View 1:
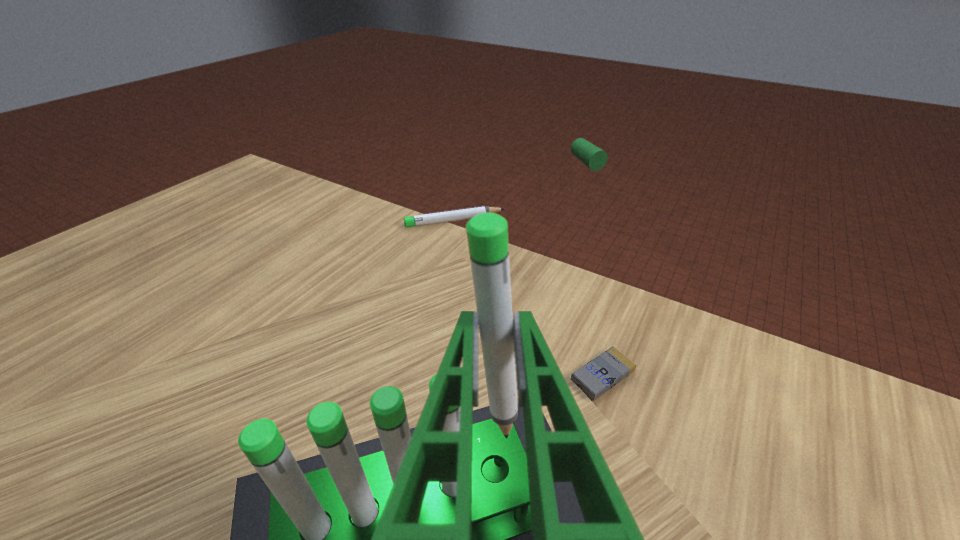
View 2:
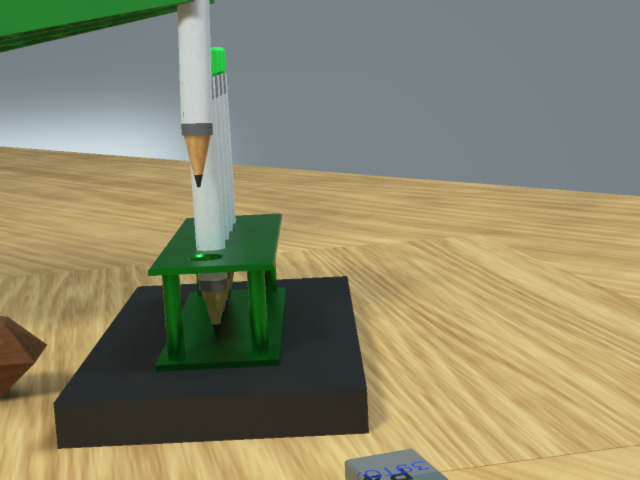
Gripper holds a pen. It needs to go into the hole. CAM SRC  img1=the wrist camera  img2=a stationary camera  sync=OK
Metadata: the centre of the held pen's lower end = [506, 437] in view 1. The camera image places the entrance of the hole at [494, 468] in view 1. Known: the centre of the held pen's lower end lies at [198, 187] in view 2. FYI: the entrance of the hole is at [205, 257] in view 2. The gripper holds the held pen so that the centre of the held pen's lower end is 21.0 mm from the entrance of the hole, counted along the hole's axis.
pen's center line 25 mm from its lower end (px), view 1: [502, 394]
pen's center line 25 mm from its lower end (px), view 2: [196, 99]
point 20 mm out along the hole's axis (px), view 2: [201, 189]
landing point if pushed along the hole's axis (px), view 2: [203, 259]
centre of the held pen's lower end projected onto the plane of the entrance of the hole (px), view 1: [504, 466]

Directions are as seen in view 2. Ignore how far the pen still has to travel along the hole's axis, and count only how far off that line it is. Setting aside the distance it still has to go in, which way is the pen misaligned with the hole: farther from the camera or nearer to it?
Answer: Nearer

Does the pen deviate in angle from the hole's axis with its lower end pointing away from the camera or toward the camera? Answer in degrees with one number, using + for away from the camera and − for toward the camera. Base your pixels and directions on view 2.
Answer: -5

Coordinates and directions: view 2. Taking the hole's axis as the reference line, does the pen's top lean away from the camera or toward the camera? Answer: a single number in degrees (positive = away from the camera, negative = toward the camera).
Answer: +5

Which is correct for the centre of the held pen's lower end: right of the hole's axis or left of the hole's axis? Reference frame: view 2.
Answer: left

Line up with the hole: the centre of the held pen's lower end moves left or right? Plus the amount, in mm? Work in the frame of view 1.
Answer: 3 mm left

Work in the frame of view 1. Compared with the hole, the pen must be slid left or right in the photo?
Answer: Left

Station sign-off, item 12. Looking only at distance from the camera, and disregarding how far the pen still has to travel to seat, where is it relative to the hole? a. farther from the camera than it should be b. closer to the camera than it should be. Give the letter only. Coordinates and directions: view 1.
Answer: a

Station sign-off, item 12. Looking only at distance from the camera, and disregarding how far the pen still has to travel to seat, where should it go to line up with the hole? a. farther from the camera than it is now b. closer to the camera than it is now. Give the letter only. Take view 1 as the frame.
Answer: b
